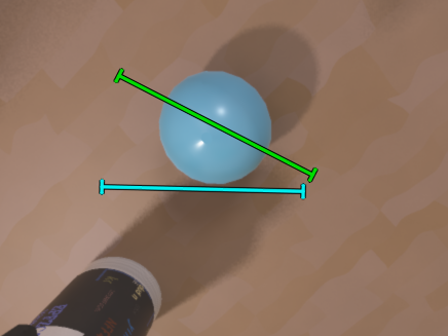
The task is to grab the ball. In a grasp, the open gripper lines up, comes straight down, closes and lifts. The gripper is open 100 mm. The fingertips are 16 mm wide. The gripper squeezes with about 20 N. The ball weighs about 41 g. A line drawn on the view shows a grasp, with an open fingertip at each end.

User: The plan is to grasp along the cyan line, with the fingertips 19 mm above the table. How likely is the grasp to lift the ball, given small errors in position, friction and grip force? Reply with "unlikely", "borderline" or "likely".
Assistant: unlikely
